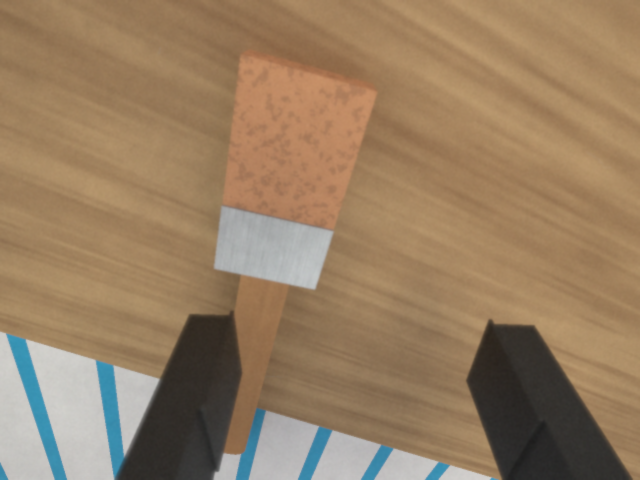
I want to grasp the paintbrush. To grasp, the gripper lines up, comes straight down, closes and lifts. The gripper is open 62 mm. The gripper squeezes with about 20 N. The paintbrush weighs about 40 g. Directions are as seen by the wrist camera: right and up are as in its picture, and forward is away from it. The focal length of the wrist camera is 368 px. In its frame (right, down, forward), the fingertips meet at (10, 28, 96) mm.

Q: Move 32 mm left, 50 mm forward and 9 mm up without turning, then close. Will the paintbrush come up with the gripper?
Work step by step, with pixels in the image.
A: Open fingertips: (184, 286) and (341, 291)
Their height above the table: 6 mm
Way in: clear.
The fingers overlap it by 7 mm from their tips.
Width at the pads: 32 mm
Once gripped, the pads press on it about 5° from head-on.
Weight: about 40 g
Center of mass: (263, 289), 4 mm horizontally from the middle of where it's gripped
The pads can hold that.
Answer: Yes.

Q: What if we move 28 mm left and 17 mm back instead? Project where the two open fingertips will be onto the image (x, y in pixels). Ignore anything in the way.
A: (93, 365) and (381, 375)
